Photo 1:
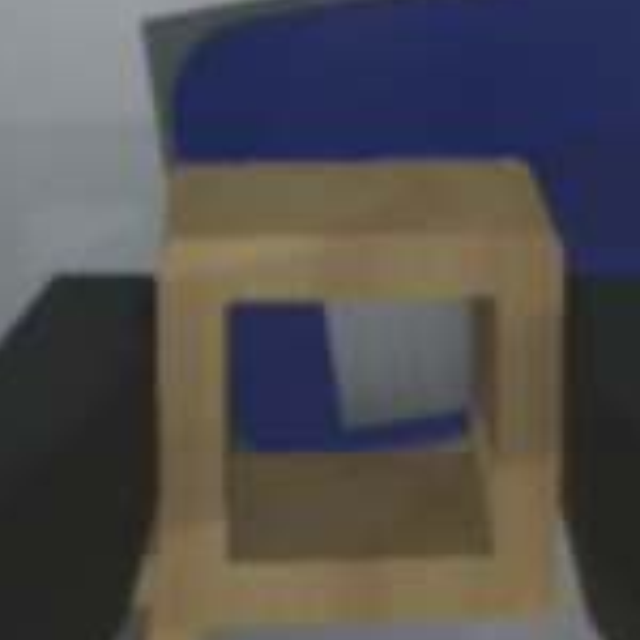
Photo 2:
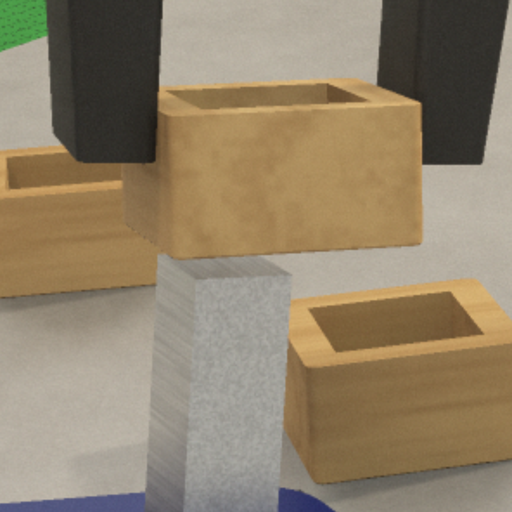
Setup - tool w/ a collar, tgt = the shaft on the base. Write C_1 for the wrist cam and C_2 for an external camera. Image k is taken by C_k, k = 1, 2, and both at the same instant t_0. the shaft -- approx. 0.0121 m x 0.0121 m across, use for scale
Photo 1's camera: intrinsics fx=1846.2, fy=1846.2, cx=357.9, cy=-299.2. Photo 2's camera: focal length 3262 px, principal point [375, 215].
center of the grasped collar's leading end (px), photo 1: [349, 335]
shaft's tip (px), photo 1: [404, 346]
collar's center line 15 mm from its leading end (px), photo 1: [360, 423]
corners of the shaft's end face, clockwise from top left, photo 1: [321, 287], [463, 263], [486, 405], [345, 428]
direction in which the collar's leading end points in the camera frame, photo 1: [-0.06, -0.09, 0.99]
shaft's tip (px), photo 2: [224, 264]
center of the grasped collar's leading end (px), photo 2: [269, 233]
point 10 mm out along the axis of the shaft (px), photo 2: [229, 181]
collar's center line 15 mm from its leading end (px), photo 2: [266, 105]
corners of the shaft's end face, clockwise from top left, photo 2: [157, 254], [251, 249], [292, 274], [196, 279]
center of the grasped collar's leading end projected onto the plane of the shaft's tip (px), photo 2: [267, 269]
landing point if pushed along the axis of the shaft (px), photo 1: [349, 317]

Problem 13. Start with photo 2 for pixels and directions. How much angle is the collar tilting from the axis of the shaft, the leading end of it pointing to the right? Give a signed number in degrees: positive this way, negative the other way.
+4

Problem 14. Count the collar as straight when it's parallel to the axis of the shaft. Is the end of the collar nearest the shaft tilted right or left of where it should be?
right

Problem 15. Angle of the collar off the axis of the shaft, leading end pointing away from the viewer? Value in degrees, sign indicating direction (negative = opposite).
-4

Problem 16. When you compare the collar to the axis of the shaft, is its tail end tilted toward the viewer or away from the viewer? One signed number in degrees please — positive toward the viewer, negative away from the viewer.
-4

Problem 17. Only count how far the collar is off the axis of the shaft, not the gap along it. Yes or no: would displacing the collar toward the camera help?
No

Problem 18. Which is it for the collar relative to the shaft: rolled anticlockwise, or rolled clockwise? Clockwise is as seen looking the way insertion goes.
clockwise

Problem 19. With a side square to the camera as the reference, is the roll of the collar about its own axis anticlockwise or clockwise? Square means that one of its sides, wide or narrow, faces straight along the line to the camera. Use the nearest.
anticlockwise
